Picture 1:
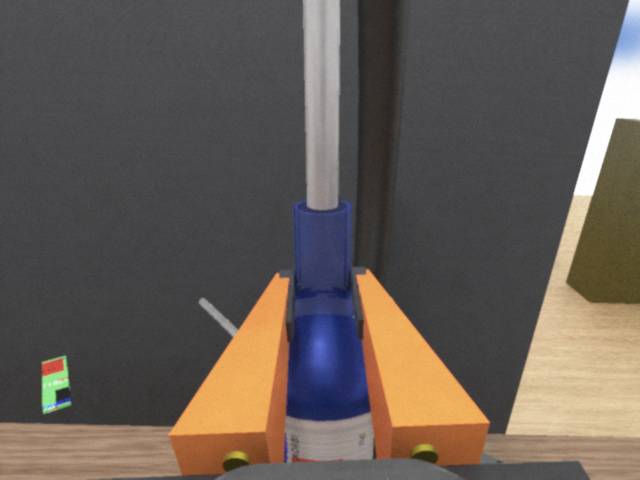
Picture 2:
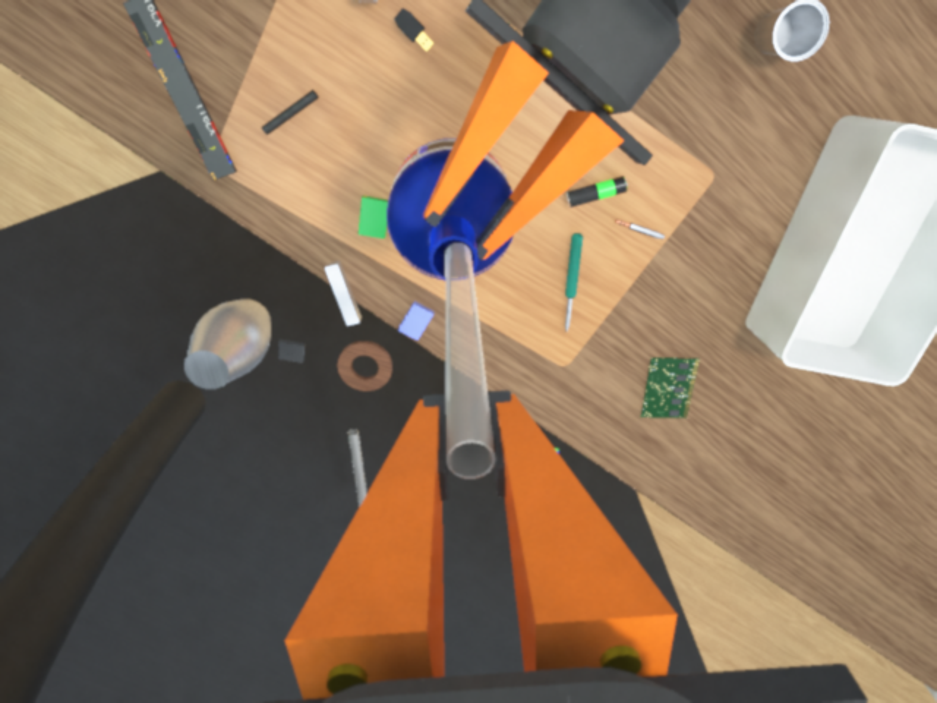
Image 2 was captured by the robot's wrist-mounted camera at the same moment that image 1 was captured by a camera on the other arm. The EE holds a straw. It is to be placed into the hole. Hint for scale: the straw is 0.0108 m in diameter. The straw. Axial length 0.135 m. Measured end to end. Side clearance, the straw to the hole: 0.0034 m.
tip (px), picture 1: (322, 205)
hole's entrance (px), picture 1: (322, 205)
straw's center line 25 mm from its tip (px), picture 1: (322, 131)
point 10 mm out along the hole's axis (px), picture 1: (322, 178)
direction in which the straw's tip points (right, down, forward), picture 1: [0.01, 0.93, 0.37]
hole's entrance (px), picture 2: (453, 259)
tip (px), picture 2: (458, 255)
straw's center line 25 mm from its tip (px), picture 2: (459, 276)
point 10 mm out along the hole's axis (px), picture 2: (454, 268)
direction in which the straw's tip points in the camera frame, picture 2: [-0.04, -0.48, 0.88]
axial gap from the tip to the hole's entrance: 1.2 mm
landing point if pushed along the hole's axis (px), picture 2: (458, 254)
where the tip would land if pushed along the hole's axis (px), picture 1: (322, 208)
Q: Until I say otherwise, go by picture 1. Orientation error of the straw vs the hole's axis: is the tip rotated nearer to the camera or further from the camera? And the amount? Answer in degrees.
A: 0°
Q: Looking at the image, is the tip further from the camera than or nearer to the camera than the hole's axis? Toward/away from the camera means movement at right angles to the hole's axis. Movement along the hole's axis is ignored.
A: nearer
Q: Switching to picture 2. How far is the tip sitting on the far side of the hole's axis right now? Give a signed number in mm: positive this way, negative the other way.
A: -2.3
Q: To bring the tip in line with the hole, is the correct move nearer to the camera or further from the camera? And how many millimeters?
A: 2.3 mm further
